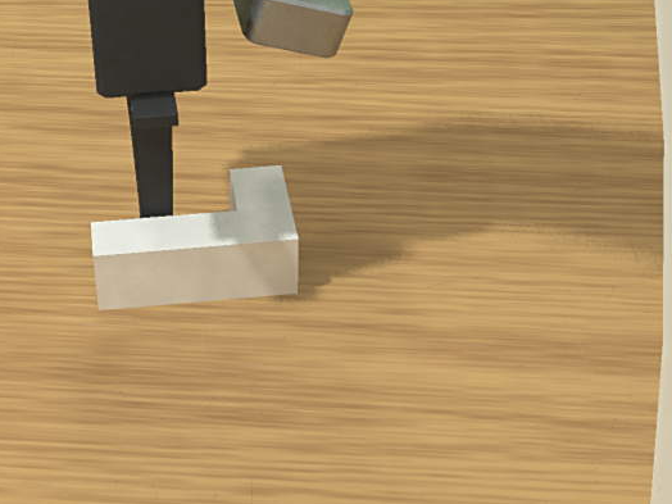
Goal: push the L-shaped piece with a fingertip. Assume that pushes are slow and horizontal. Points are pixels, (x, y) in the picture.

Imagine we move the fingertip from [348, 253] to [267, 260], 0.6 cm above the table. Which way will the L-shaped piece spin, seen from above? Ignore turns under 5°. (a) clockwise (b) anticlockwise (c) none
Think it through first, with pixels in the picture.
In the picture, it goes mostly left.
The center of mass is at [212, 246]. Projected to the push's height, it's at [213, 262].
The push's line passes through the center of mass.
Pushing left, through the center of mass, slides it with almost no turn.
Answer: c
